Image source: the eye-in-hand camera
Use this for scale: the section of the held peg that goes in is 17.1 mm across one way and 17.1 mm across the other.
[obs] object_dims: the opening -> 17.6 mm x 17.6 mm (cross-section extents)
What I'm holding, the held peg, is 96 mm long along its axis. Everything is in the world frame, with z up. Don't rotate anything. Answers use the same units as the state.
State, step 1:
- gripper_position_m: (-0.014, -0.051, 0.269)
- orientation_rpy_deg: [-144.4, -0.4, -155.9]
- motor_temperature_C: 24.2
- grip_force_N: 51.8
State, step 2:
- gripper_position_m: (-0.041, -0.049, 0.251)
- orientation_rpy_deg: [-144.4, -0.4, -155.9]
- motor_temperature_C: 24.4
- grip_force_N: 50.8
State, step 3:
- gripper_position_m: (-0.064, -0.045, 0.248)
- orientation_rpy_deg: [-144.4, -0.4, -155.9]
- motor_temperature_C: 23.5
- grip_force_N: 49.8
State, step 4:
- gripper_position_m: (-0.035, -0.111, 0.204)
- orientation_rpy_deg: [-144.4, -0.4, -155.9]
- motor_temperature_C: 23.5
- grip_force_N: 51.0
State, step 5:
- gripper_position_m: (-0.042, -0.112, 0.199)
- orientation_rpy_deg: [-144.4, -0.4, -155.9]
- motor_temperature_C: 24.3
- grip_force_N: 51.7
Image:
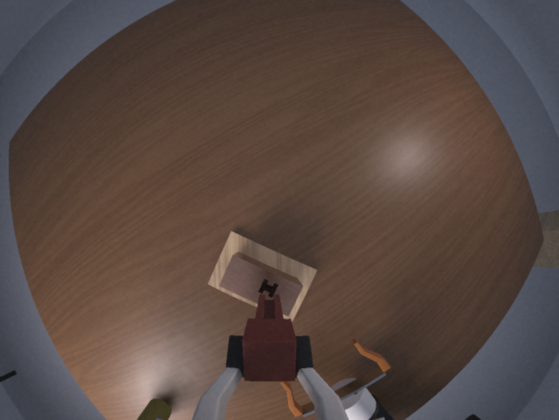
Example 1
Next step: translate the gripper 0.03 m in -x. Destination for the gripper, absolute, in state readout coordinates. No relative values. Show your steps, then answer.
Now at (-0.042, -0.112, 0.199)
Move by (-0.030, 0.000, 0.000)
x: -0.042 - 0.030 = -0.072
y: -0.112 + 0.000 = -0.112
z: 0.199 + 0.000 = 0.199
=> (-0.072, -0.112, 0.199)
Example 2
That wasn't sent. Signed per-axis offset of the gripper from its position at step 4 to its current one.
(-0.007, -0.001, -0.005)
